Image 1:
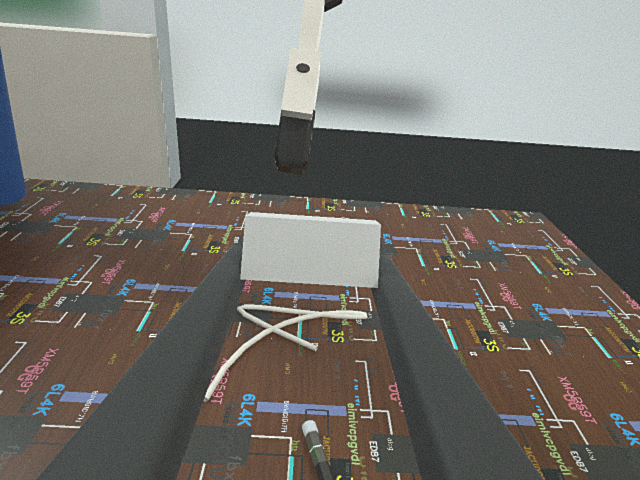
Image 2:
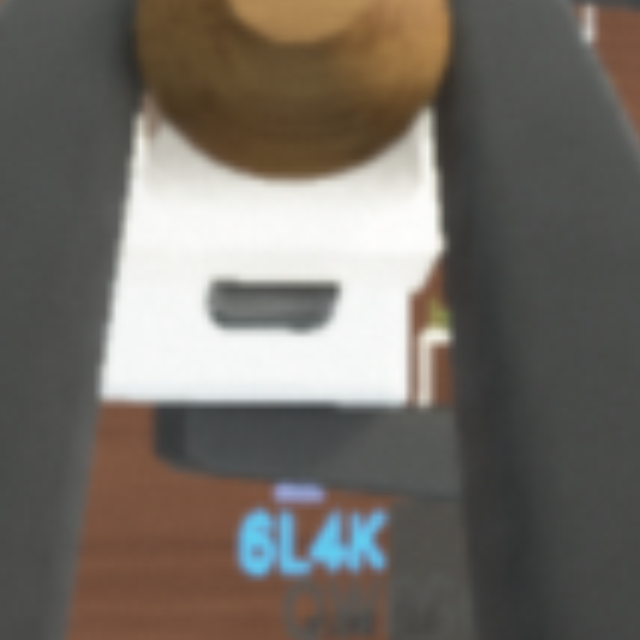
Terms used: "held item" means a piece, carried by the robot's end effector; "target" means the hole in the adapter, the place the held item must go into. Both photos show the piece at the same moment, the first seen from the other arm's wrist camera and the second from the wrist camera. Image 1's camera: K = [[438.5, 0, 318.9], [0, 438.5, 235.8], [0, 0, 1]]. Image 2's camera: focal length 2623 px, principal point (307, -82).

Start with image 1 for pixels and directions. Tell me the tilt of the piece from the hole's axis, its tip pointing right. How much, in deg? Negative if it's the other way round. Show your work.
Tip at (289, 170)
30 mm back along its center line: (306, 60)
If it were straight, that would be at (297, 60)
The difference has a component of 8.9 px right
At about 3.76 px/mm, that's 8.9 / 3.76 = 2.4 mm
Its rear end leans asin(2.4 / 30) = 5° that way, so its tip points left
So: -5

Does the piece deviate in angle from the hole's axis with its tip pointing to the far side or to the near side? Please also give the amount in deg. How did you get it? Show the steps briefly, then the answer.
Tip at (289, 170)
30 mm back along its center line: (306, 60)
If it were straight, that would be at (297, 60)
The difference has a component of 0.4 px to the near side
At about 1.84 px/mm, that's 0.4 / 1.84 = 0.2 mm
Its rear end leans asin(0.2 / 30) = 0° that way
So: 0°

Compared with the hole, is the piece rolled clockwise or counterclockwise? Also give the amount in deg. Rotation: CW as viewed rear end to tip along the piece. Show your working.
Across its tip, its midline runs from (277, 168) to (302, 172)
Matched to the hole, that would run from (277, 168) to (302, 172)
So it's rolled about 0°
So: 0°
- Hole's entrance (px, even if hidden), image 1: (286, 218)
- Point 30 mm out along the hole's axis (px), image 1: (293, 106)
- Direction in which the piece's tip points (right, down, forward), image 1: [-0.14, 0.99, -0.09]
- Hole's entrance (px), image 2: (271, 265)
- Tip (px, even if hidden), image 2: (273, 252)
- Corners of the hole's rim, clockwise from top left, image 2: (206, 197), (339, 200), (337, 334), (203, 332)
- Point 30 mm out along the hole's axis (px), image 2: (275, 236)
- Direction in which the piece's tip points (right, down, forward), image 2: [-0.02, 0.26, 0.96]
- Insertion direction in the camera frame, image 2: [-0.02, 0.19, 0.98]
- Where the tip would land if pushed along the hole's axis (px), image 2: (271, 263)
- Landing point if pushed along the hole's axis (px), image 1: (286, 219)

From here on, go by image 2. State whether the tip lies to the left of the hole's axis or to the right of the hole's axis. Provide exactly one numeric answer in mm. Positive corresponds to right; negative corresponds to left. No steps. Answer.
0.0
